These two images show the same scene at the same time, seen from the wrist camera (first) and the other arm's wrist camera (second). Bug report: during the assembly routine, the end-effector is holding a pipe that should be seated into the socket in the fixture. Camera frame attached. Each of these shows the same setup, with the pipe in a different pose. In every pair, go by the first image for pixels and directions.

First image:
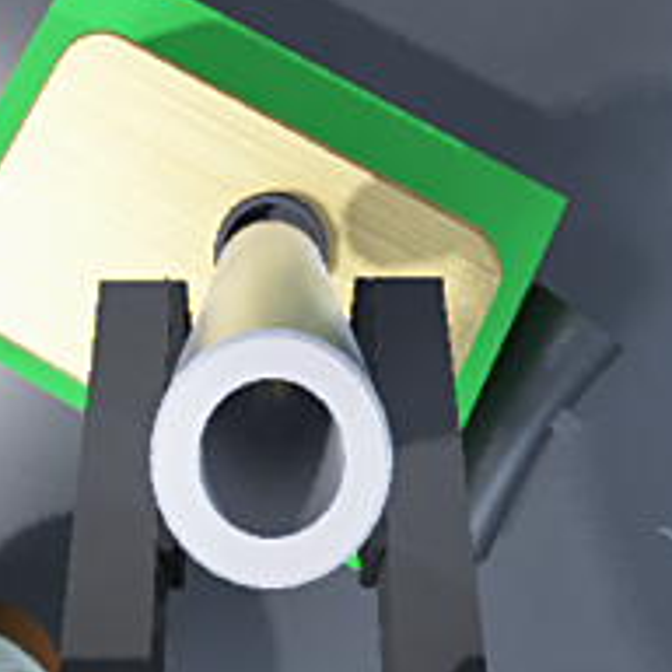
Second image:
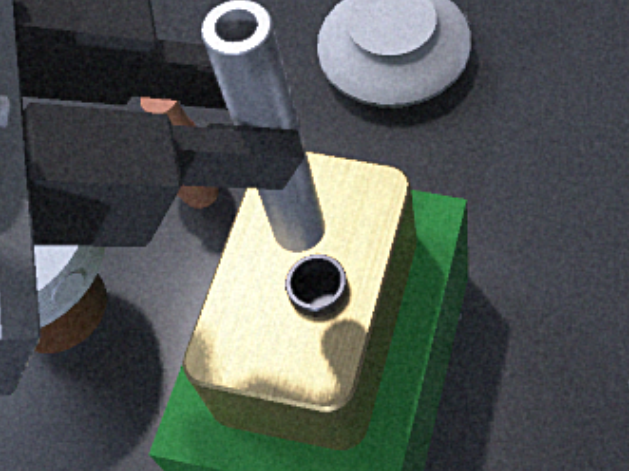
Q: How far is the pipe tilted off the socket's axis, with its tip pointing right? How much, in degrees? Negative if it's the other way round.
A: 0
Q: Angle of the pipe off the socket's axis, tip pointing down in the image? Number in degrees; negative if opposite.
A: 0
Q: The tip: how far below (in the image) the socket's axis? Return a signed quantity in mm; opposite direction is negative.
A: 0.0
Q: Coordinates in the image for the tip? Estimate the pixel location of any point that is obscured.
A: (270, 277)

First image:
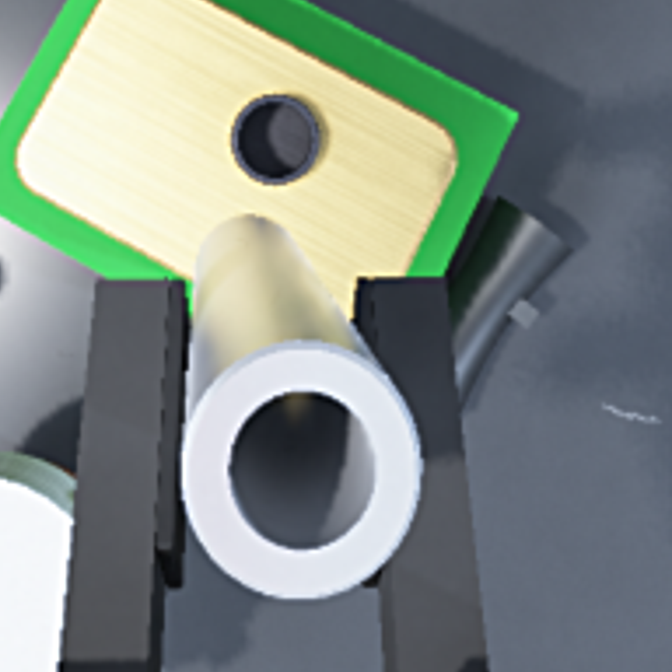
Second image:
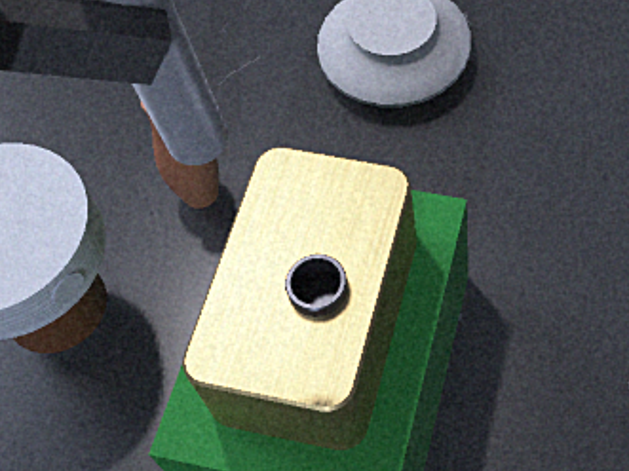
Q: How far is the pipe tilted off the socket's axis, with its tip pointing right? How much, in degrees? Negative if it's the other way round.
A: -3
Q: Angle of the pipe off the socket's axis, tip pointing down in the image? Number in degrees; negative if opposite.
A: -1
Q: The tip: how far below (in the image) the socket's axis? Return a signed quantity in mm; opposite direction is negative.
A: 14.4
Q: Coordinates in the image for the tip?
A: (248, 269)

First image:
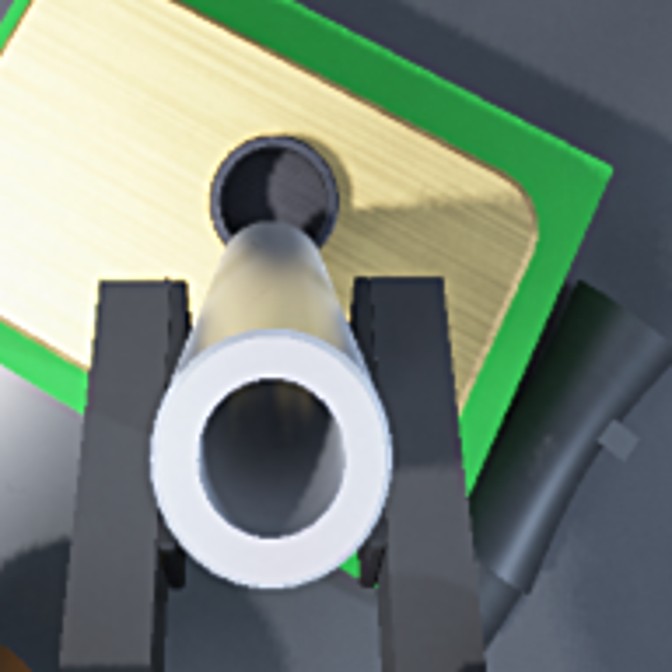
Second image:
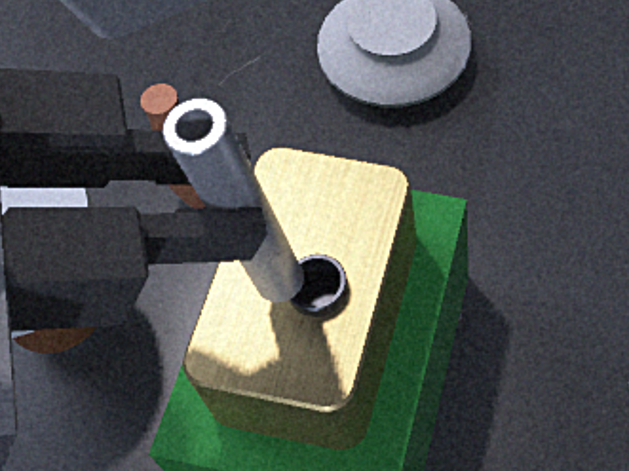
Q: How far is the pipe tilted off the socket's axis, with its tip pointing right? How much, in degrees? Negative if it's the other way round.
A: -2
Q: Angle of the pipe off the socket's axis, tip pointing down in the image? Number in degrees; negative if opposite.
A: -3
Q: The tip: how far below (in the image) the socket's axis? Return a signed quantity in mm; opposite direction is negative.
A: 8.5
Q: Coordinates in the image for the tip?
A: (270, 277)

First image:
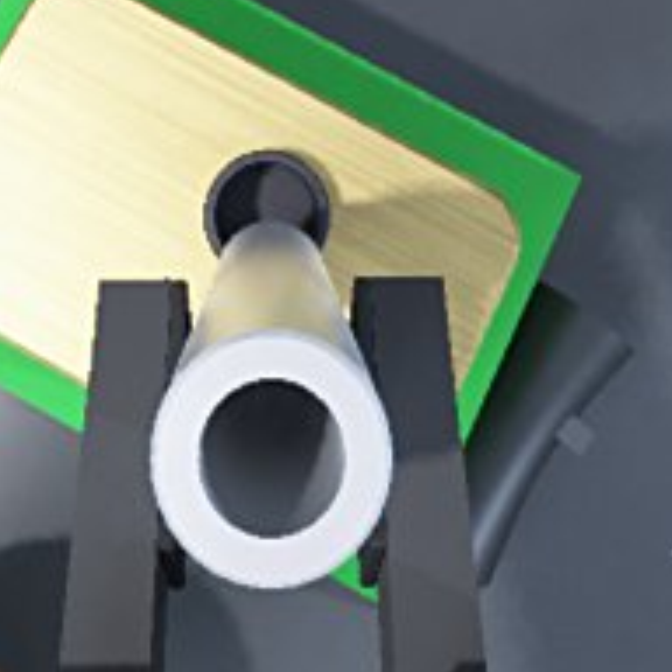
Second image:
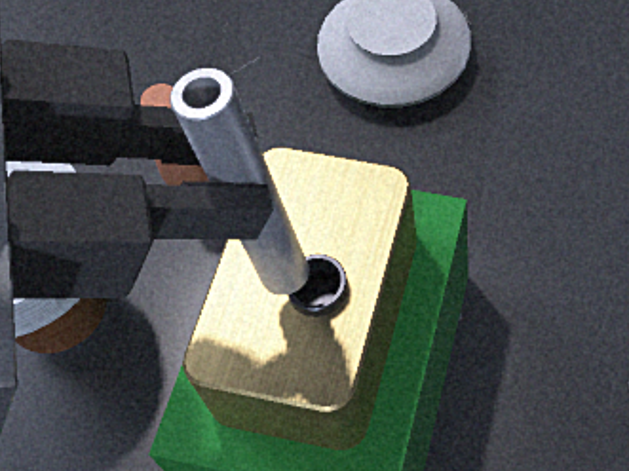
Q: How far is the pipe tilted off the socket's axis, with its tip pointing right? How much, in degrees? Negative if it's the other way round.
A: 2
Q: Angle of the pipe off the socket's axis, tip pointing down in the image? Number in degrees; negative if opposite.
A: -3
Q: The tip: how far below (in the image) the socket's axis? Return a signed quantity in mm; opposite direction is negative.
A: 6.7
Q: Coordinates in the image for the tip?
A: (270, 277)

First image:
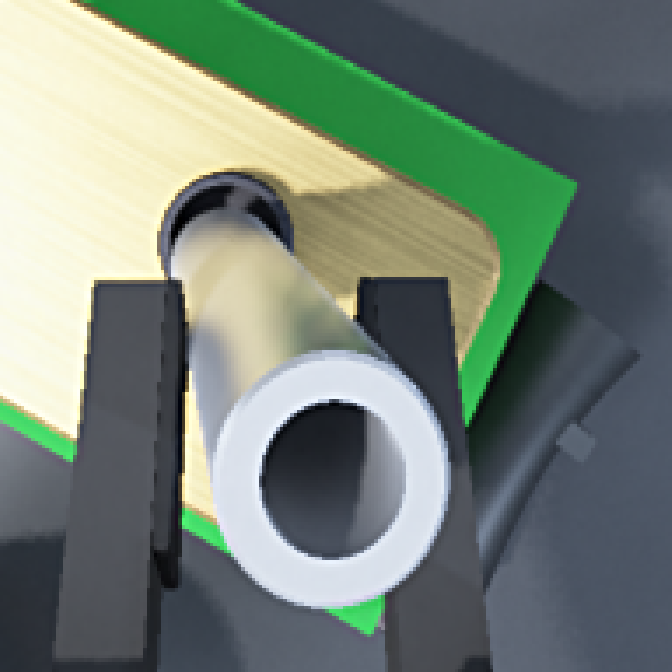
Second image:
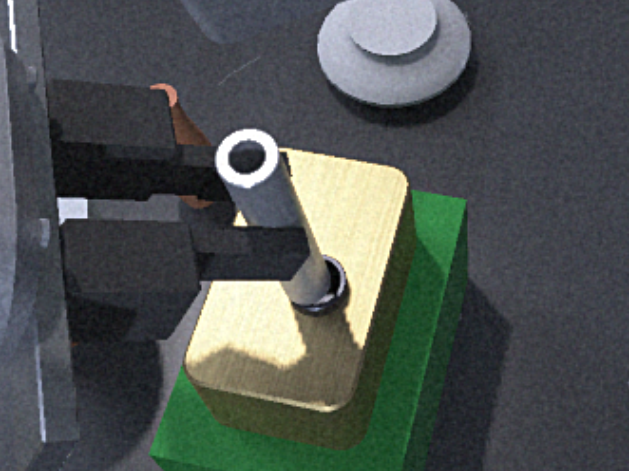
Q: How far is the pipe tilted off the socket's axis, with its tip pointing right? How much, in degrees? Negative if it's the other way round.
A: -6
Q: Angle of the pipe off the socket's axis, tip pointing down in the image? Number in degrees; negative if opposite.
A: -2
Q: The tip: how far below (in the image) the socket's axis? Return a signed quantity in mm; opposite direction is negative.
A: 2.2
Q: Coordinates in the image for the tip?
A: (225, 263)

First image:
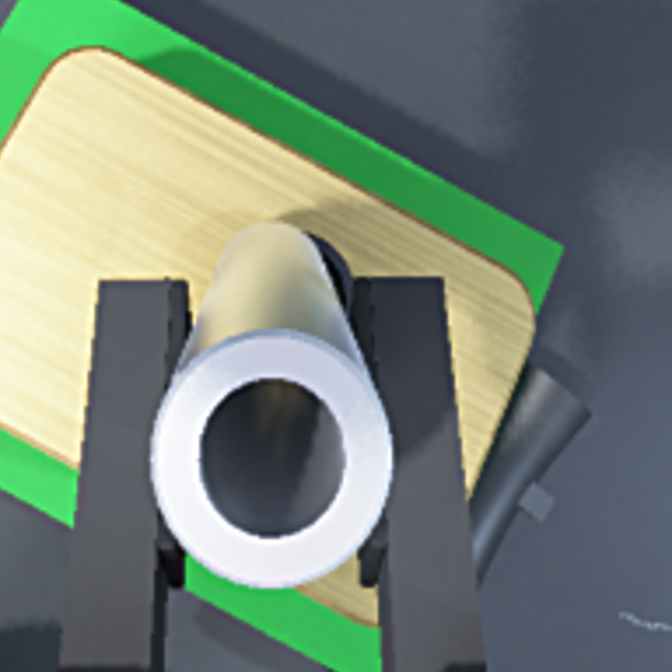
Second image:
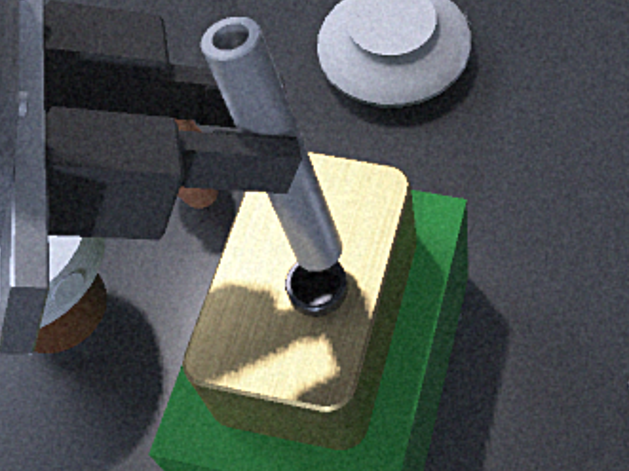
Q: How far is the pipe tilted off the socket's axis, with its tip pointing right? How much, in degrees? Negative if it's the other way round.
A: 9
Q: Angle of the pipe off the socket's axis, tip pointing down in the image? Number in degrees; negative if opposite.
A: -4
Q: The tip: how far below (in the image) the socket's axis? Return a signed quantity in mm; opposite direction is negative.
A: -2.9
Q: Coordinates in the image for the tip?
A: (270, 277)
